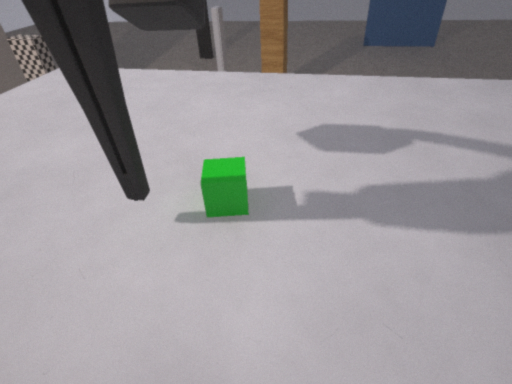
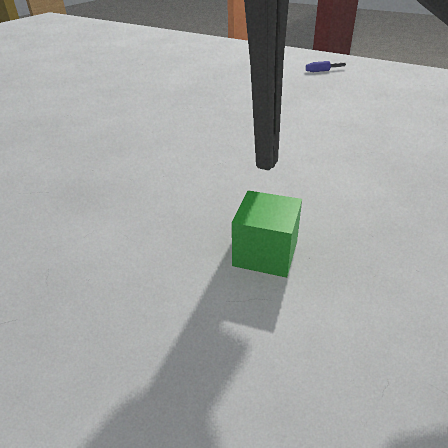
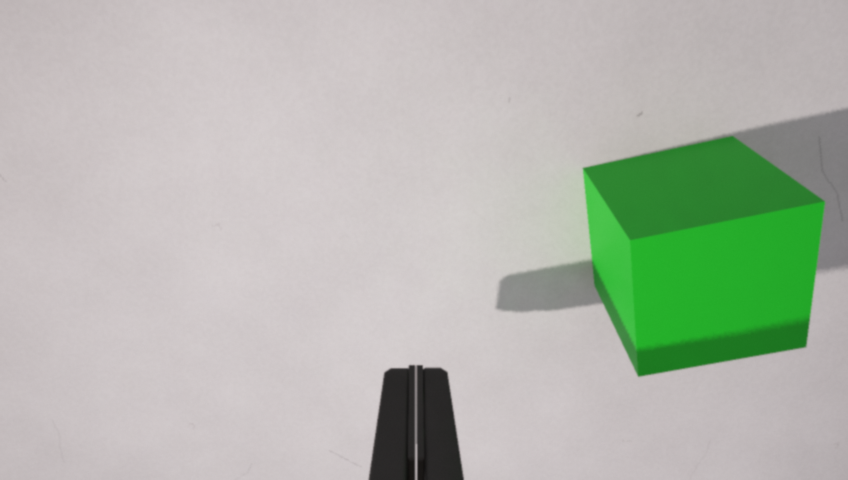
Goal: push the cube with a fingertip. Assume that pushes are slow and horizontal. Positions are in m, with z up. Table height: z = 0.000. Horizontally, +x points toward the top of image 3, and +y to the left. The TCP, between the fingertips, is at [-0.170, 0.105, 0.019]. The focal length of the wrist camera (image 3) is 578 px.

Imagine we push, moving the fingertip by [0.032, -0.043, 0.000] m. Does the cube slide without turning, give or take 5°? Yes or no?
No

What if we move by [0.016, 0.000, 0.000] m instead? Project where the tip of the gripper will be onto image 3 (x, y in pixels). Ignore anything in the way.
[415, 308]

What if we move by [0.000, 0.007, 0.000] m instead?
[377, 384]

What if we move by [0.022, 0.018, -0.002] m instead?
[304, 270]

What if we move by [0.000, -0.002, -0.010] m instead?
[423, 344]

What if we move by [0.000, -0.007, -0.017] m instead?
[451, 322]

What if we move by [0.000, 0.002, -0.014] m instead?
[406, 331]
